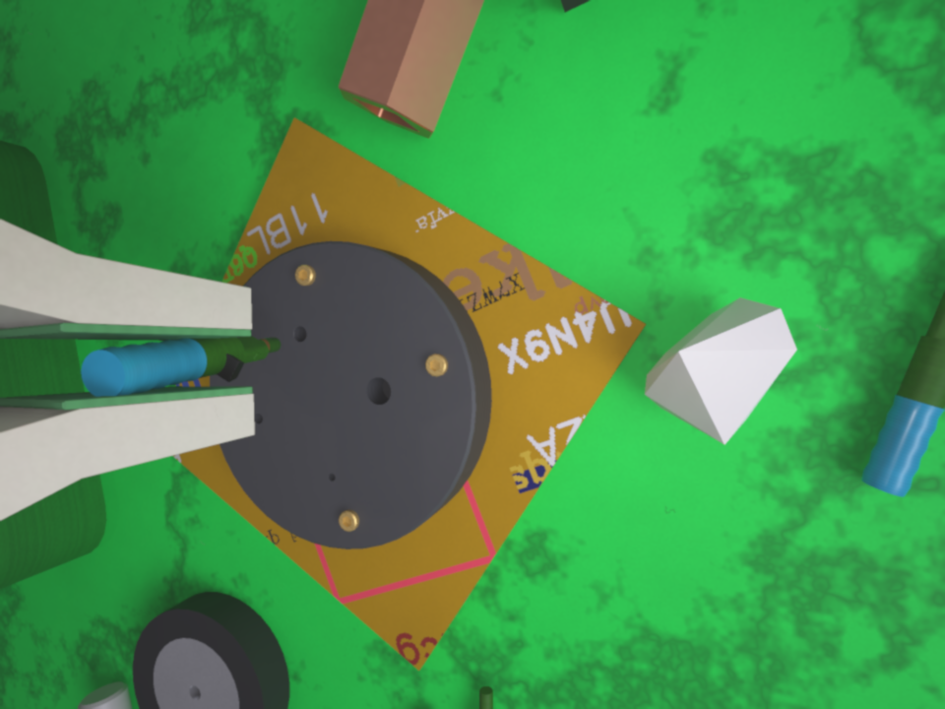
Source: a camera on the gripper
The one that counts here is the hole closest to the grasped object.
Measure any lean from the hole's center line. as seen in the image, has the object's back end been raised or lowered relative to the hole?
it's been lowered.
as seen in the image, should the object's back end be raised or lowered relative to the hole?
it should be raised.
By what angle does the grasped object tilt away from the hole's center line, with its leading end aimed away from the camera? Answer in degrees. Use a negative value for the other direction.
+10
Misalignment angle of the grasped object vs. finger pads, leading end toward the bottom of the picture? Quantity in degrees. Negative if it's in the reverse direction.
-6
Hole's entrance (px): (299, 334)
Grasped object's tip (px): (274, 344)
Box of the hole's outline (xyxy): [293, 326, 306, 341]
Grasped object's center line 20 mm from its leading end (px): (222, 353)
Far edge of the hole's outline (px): (293, 334)
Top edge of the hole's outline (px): (299, 326)
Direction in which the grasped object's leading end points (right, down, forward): [0.16, -0.11, 0.98]
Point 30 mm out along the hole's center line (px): (205, 337)
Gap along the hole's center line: 10 mm
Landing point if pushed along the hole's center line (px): (301, 342)
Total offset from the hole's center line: 2 mm
